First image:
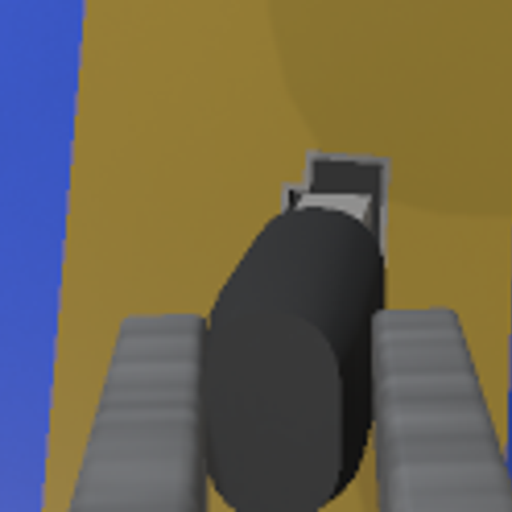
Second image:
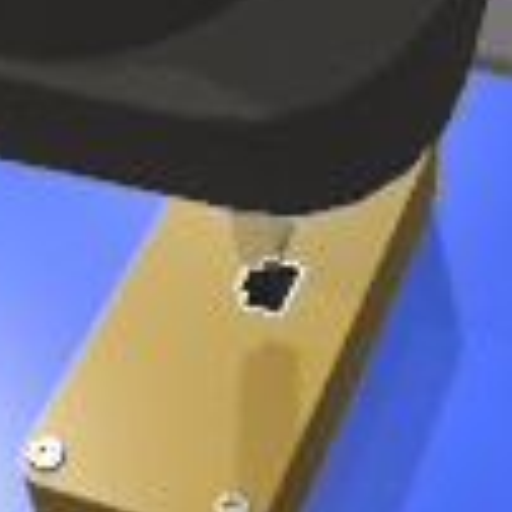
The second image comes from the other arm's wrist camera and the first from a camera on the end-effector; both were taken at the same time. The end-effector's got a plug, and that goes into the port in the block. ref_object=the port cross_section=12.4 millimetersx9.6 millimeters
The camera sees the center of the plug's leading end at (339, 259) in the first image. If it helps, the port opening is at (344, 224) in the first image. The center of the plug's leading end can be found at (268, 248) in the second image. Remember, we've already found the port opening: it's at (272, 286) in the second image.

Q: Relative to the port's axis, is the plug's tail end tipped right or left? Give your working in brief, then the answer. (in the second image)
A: Tip at (268, 248)
10 mm back along its center line: (262, 207)
If it were straight, that would be at (266, 210)
The difference has a component of 4.6 px left
At about 5.55 px/mm, that's 4.6 / 5.55 = 0.8 mm
Its tail end leans asin(0.8 / 10) = 5° that way, so its tip points right
Final answer: Left
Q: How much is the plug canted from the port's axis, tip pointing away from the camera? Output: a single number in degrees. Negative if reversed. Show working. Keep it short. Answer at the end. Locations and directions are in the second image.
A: If it were straight, the plug would be seen about 44° from end-on
It's seen about 48° from end-on
Its tail end leans 48 - 44 = 4° farther from the camera, so its tip points closer to the camera
Final answer: -4
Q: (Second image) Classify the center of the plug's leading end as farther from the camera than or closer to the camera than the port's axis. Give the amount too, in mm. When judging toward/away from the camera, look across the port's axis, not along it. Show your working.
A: The second image: tip at (268, 248), port at (272, 286)
The first image: tip at (339, 259), port at (344, 224)
Let g be the gap along the axis, d the offset away from the second image's camera, and s the offset to the right in the second image
s ≈ -0.4 mm
In the second image it looks 7.0 mm out along the axis: 0.67 g + 0.74 d = 7.0
In the first image it looks 3.0 mm out along the axis: 0.28 g - 0.89 d - 0.35 s = 3.0
Solving: g = 10.4 mm, d = 0.1 mm
Final answer: Farther, 0.1 mm
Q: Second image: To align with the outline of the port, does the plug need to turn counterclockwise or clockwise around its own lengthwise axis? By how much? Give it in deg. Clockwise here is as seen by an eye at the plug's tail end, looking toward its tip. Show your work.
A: Across its tip, its midline runs from (246, 246) to (291, 251)
Matched to the port, that would run from (246, 244) to (290, 252)
So it's rolled about 5° counterclockwise
Final answer: Clockwise, 5°
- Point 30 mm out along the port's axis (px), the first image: (340, 337)
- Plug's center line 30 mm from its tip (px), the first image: (292, 368)
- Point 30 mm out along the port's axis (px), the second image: (267, 171)
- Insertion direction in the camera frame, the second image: [0.03, 0.57, 0.82]
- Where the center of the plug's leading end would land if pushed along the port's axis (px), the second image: (270, 286)
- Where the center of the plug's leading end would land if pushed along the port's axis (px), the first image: (340, 225)
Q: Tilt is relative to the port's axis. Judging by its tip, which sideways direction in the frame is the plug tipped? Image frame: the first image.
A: Right
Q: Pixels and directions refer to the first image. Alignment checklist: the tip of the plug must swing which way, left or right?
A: left
